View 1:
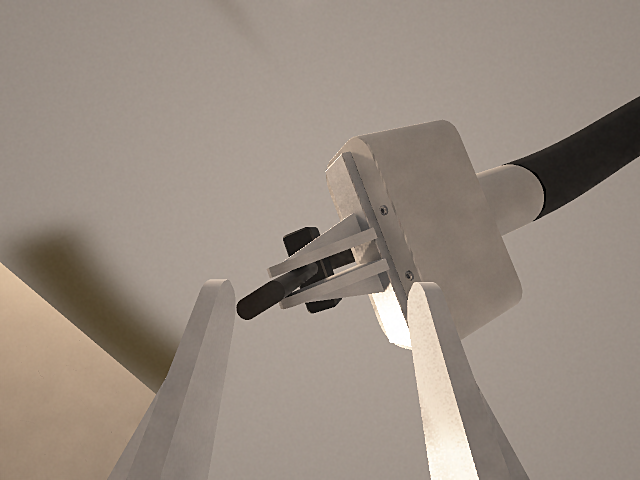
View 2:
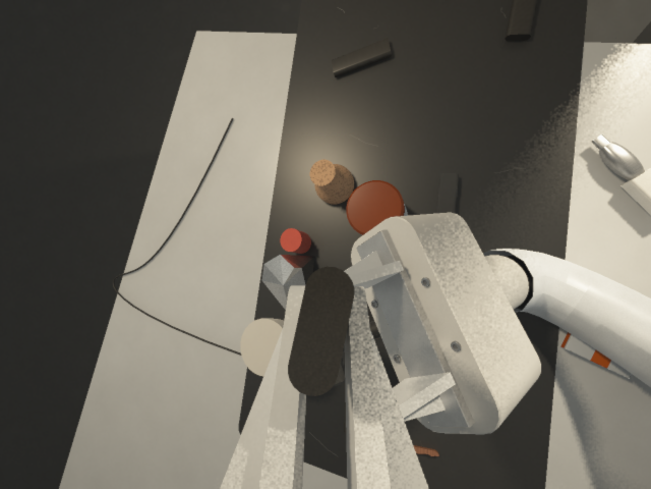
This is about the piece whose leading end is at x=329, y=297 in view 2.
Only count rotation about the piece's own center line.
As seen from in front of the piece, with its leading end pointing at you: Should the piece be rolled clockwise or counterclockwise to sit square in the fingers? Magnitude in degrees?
clockwise, 11.5°
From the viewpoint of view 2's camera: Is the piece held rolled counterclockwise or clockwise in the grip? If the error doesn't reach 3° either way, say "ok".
clockwise
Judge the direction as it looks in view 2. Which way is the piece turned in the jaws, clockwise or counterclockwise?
clockwise
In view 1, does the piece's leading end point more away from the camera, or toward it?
toward
